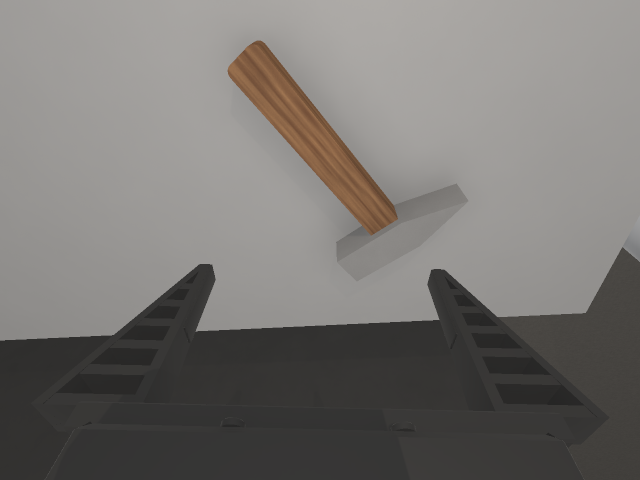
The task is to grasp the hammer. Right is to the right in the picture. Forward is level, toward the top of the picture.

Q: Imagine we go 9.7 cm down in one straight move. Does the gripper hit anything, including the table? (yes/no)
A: no
